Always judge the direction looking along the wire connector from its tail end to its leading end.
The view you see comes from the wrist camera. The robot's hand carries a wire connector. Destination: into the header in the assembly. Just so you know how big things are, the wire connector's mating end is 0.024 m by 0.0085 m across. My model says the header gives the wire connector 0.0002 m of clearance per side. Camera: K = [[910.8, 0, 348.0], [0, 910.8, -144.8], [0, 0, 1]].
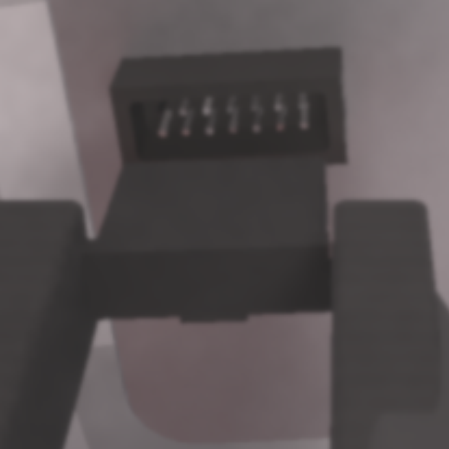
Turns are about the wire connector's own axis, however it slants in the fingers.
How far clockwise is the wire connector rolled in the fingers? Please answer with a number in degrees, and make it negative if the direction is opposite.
-3
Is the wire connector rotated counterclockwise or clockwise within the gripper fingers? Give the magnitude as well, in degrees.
3 deg counterclockwise
